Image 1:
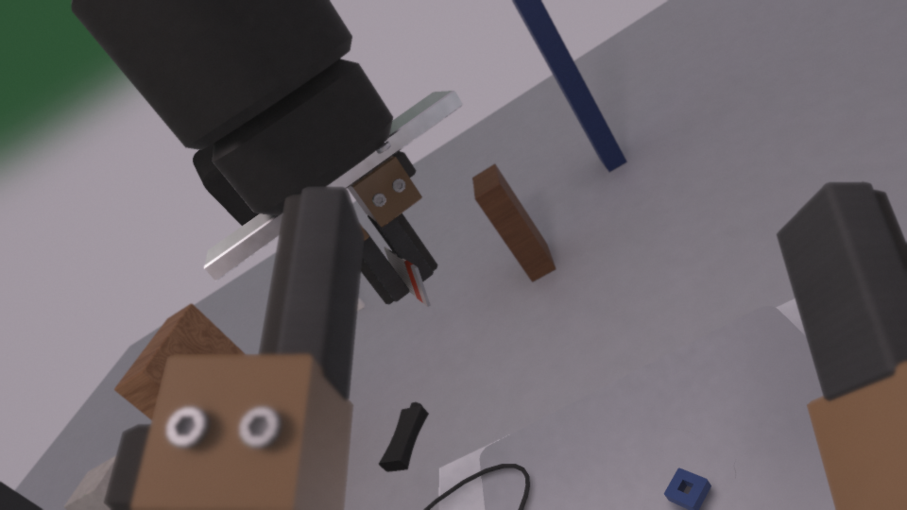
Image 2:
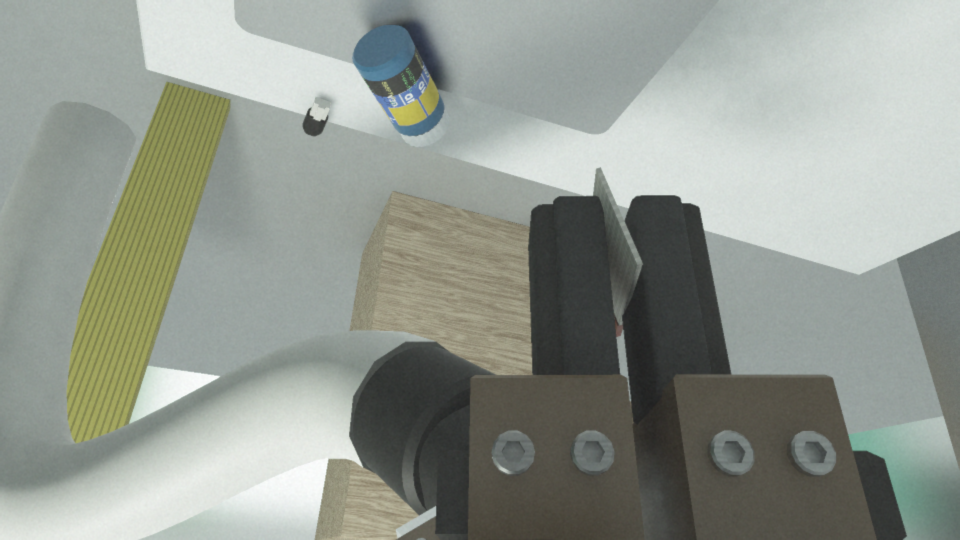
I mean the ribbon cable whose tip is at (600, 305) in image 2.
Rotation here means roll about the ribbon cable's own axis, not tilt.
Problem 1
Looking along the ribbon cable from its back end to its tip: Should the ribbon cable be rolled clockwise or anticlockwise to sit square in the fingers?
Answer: Clockwise
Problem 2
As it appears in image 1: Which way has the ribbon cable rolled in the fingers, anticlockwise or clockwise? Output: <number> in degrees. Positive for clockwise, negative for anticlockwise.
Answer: 15
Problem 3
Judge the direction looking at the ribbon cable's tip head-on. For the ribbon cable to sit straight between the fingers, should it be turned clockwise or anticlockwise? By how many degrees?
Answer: 15° anticlockwise
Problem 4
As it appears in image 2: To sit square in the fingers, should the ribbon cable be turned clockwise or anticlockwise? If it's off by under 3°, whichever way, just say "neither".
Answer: Clockwise
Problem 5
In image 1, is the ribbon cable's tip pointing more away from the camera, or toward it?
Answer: Toward
